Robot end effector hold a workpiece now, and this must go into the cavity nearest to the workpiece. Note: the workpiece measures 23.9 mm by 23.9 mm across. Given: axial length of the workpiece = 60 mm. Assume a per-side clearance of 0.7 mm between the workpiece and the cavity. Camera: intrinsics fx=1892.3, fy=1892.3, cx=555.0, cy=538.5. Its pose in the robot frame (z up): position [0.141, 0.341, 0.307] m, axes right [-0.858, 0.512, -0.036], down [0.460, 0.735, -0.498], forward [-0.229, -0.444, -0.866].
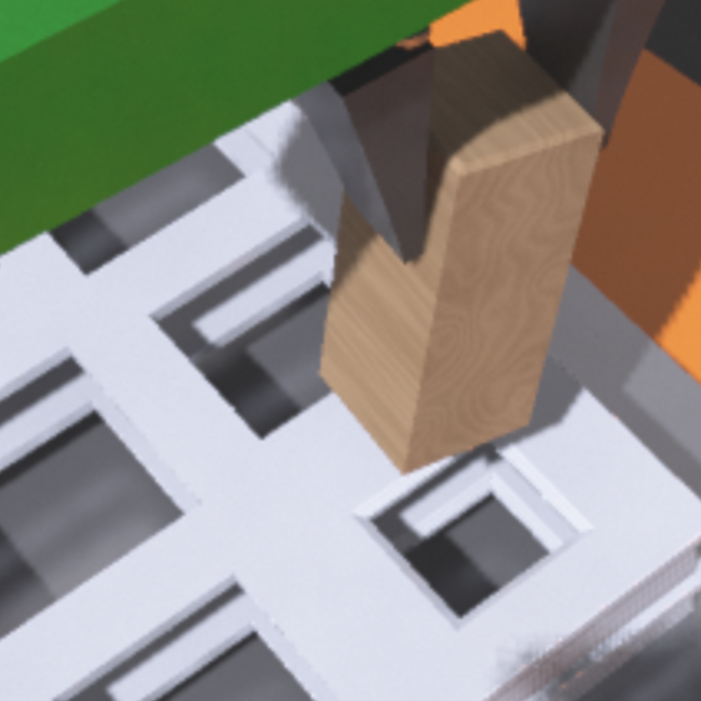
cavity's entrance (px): (471, 520)
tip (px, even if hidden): (423, 403)
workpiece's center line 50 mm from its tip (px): (471, 154)
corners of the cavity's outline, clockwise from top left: (365, 513), (484, 430), (578, 527), (458, 615)
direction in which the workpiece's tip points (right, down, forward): [-0.18, 0.63, 0.75]
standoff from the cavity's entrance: 23.2 mm
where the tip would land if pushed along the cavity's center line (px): (436, 480)
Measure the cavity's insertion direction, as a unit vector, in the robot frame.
[0.00, 0.00, -1.00]
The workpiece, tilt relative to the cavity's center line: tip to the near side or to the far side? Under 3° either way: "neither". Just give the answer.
near side
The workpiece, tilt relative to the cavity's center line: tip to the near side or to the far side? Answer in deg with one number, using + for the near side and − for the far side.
8
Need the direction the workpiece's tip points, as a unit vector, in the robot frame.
[0.28, 0.04, -0.96]
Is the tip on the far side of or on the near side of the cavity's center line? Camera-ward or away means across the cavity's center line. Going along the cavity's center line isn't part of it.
far side
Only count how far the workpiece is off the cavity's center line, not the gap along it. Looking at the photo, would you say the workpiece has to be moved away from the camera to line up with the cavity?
No
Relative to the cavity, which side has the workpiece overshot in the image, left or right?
Left
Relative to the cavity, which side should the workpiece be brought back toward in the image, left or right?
Right
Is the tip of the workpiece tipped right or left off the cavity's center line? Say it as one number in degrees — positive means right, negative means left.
-14
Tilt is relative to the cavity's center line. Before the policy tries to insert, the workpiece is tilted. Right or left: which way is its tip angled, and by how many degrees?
Left, 14 degrees
